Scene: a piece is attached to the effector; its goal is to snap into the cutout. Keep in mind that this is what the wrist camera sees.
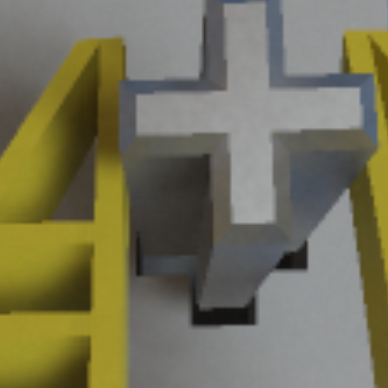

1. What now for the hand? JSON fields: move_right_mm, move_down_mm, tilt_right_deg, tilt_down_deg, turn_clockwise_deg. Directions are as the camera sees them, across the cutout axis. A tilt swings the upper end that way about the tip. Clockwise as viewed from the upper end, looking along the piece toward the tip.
{"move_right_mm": 0.3, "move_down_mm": 0.6, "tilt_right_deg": 0, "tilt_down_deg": 0, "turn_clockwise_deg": 0}
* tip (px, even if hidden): [219, 233]
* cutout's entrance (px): [221, 240]
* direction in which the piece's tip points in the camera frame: [0.08, 0.27, 0.96]
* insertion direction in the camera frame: [0.08, 0.27, 0.96]
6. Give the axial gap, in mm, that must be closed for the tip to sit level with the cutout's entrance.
Can't tell exactly when looking along the axis: roughly 0 to 8 mm. A side view would settle it.
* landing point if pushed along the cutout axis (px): [218, 234]
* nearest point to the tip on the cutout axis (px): [222, 238]
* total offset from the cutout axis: 0.7 mm
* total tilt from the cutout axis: 0 deg
